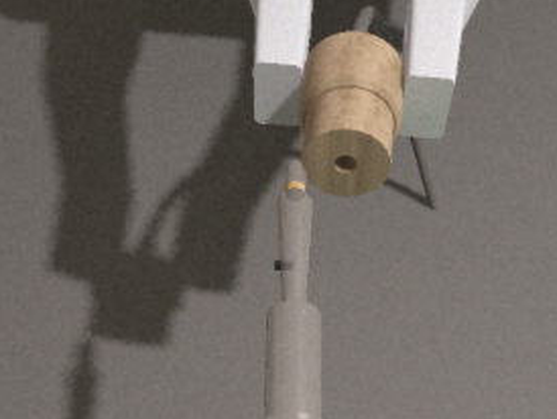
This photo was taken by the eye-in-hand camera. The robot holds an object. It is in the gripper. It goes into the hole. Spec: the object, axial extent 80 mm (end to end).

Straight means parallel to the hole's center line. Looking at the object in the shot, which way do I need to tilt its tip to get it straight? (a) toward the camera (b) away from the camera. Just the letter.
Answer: b
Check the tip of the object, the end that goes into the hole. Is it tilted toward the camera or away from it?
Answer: Toward the camera
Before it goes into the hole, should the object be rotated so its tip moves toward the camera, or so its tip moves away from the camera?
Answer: It should be rotated so its tip moves away from the camera.
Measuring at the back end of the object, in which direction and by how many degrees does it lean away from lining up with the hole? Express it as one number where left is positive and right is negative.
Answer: -5°
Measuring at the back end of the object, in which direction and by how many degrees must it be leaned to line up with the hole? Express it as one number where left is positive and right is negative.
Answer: +5°
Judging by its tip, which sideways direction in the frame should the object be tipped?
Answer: Right
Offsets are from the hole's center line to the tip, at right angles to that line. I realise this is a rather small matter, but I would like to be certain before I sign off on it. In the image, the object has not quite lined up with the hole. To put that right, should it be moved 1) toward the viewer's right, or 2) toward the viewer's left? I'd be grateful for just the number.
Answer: 1
